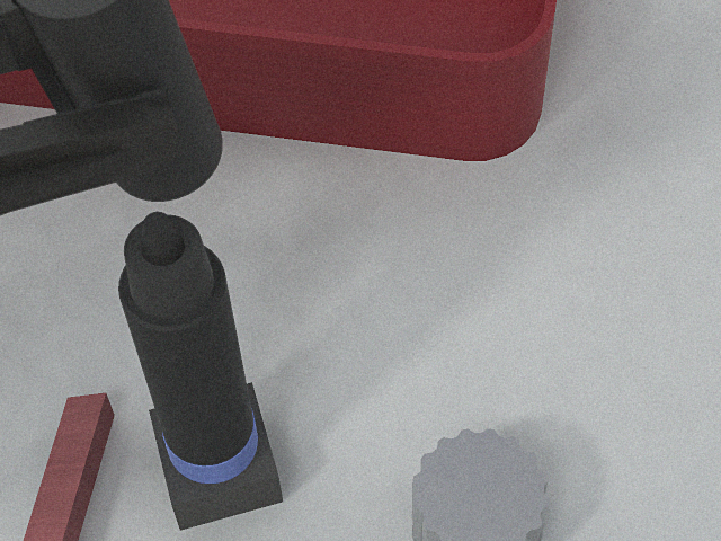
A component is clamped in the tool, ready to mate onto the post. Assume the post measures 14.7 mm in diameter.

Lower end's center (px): (165, 151)
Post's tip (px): (156, 222)
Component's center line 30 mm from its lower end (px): (114, 43)
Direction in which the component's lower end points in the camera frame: [0.12, 0.43, 0.90]
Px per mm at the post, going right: 6.1
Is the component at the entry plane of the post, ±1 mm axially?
No
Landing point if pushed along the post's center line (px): (177, 203)
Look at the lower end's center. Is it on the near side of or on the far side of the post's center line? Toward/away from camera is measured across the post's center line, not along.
Far side
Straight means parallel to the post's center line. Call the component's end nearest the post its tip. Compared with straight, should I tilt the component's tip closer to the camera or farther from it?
Closer to the camera.
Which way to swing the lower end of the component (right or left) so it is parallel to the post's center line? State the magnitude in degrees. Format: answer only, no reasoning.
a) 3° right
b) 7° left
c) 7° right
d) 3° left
b
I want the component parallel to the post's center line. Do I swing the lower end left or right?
Left
